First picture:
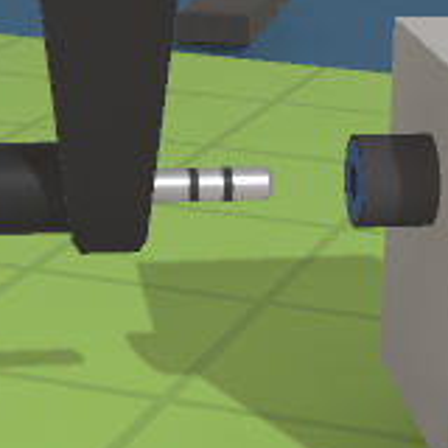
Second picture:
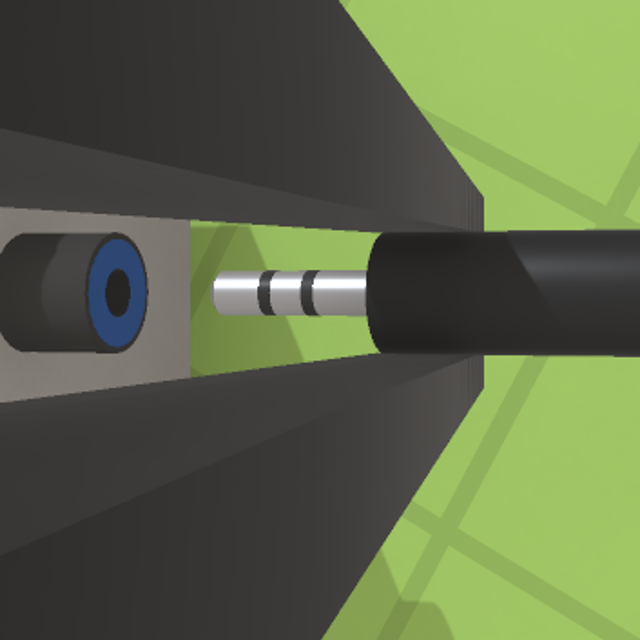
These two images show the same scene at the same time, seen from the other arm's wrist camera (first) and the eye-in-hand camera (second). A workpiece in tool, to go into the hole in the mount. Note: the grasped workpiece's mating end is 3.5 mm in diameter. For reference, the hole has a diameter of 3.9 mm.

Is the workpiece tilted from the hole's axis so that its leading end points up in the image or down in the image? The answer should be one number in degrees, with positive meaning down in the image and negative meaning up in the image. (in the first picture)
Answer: 0.2

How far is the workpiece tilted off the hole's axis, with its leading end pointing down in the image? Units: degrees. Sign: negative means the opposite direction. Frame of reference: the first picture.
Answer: 0.2

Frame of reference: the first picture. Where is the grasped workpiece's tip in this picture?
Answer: (271, 183)

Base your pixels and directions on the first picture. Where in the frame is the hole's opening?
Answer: (353, 181)

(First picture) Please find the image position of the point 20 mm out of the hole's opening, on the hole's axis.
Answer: (162, 186)

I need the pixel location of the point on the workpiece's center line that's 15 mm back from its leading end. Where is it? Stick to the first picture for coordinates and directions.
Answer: (125, 186)

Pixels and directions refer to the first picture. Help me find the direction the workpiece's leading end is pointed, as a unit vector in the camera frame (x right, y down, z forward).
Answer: [0.98, -0.03, 0.19]

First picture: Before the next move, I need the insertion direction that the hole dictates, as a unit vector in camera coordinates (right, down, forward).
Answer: [0.98, -0.03, 0.18]

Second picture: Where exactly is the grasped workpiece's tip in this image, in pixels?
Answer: (217, 293)

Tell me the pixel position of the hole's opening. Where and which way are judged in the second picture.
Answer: (117, 292)

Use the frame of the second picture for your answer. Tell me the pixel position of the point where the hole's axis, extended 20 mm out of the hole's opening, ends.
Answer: (353, 293)

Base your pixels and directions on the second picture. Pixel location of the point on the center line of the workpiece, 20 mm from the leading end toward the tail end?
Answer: (462, 293)

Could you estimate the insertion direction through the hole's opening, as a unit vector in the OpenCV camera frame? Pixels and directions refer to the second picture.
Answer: [-0.97, 0.00, 0.23]

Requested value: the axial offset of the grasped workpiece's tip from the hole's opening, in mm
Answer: 8.7

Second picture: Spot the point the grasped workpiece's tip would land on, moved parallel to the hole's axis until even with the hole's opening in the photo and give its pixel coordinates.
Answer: (117, 292)

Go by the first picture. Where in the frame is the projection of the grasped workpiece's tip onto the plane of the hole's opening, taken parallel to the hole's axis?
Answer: (353, 181)
